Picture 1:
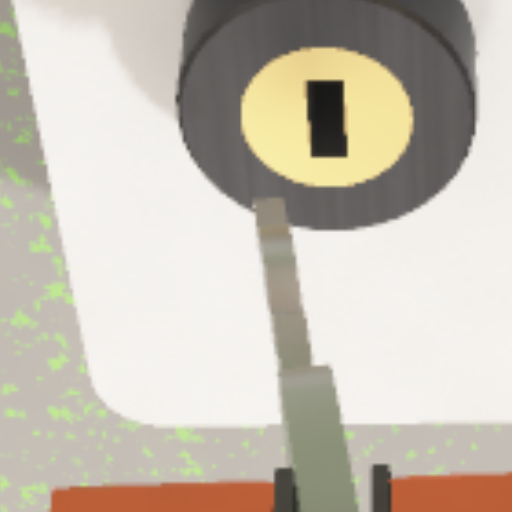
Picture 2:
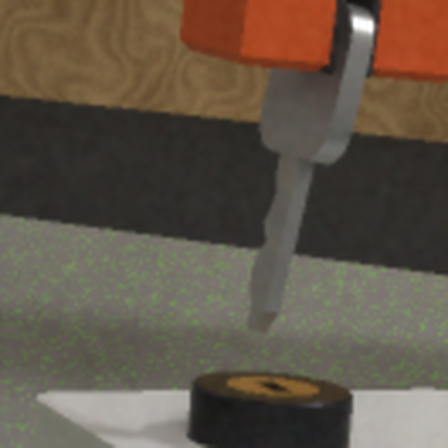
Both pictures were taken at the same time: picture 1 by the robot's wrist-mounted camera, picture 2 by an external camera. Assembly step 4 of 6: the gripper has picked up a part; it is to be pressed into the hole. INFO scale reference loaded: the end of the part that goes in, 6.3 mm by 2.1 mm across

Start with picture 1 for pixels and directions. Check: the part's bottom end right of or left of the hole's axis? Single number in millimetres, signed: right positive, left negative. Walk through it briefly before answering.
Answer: Tip at (268, 208), hole at (326, 119)
Gap along the axis ≈ 7.9 mm
Pushed straight in, it lands at (274, 137)
Its miss has a component of 51.5 px left
Scale that way ≈ 13.93 px/mm
Offset = 51.5 / 13.93 = 3.7 mm
Answer: -3.7
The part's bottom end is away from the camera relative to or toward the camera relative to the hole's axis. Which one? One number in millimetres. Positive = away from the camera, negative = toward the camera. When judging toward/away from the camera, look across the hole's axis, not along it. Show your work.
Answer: Picture 1: tip at (268, 208), hole at (326, 119)
Picture 2: tip at (256, 330), hole at (272, 386)
Let g be the gap along the axis, d the offset away from picture 1's camera, and s the offset to the right in picture 1
s ≈ -3.7 mm
In picture 1 it looks 6.4 mm out along the axis: 0.62 g + 0.79 d + 0.02 s = 6.4
In picture 2 it looks 7.1 mm out along the axis: 0.98 g - 0.17 d + 0.06 s = 7.1
Solving: g = 7.8 mm, d = 2.1 mm
Answer: 2.1
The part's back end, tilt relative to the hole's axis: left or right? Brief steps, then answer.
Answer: Tip at (268, 208)
20 mm back along its center line: (303, 412)
If it were straight, that would be at (253, 414)
The difference has a component of 49.9 px right
At about 15.68 px/mm, that's 49.9 / 15.68 = 3.2 mm
Its back end leans asin(3.2 / 20) = 9° that way, so its tip points left
Answer: right
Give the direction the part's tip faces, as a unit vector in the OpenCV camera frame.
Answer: [-0.16, -0.77, 0.61]
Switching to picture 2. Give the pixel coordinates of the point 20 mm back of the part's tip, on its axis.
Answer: (291, 180)
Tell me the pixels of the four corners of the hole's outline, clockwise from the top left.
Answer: (252, 381), (270, 381), (293, 392), (274, 392)
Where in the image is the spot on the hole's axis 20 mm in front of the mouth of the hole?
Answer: (285, 236)
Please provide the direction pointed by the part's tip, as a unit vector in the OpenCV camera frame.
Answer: [-0.23, 0.96, 0.13]
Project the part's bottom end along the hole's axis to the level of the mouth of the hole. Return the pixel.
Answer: (251, 389)
